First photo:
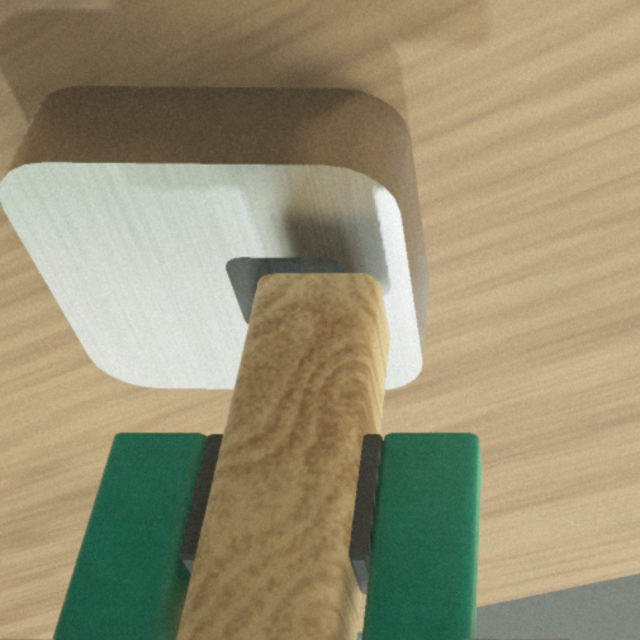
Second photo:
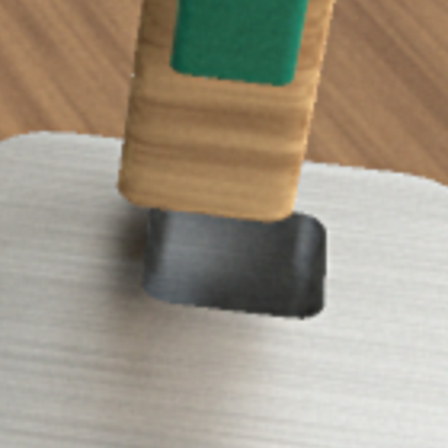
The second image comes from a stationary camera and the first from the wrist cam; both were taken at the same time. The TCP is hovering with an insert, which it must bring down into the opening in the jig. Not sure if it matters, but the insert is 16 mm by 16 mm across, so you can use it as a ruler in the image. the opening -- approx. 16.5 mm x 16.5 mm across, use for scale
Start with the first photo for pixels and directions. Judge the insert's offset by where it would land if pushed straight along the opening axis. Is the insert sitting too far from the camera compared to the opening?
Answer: No

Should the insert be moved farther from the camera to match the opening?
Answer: Yes

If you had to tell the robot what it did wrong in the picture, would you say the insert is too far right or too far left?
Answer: I'd say it's too far right.

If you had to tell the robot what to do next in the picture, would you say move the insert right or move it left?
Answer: I'd say move it left.

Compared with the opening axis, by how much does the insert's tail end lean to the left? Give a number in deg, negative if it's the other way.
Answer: -1

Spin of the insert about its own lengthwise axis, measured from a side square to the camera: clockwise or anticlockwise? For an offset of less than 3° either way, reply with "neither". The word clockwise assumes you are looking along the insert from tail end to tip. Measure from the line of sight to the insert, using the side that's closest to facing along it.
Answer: anticlockwise
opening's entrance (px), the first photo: (293, 296)
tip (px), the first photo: (327, 307)
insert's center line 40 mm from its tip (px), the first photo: (279, 591)
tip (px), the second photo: (206, 170)
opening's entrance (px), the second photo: (235, 256)
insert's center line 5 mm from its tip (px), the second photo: (214, 124)
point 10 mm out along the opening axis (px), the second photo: (251, 166)
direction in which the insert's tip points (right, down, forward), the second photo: [-0.04, 0.76, 0.65]
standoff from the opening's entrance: 4.9 mm
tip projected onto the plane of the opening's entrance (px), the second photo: (199, 213)
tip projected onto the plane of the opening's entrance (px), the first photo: (332, 280)
